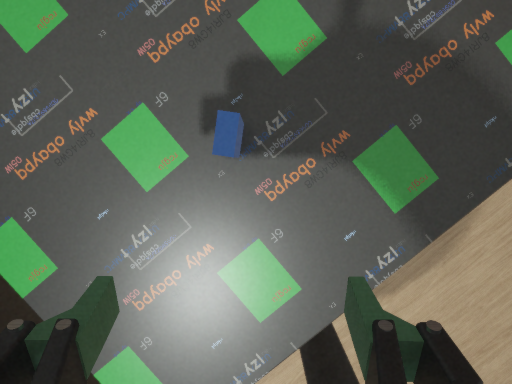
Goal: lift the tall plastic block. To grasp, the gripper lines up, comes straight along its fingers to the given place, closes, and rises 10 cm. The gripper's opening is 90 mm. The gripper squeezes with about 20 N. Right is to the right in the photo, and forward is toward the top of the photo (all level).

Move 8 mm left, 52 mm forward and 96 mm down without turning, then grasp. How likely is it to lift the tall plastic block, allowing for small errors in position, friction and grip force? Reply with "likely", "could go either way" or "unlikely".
unlikely

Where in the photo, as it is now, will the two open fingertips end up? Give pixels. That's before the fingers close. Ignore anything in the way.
(156, 160) and (299, 160)

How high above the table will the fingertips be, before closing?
91 mm

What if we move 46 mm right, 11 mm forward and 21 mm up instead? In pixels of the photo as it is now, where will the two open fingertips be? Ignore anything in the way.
(230, 286) and (500, 286)

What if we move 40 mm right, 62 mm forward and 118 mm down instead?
(234, 145) and (365, 146)
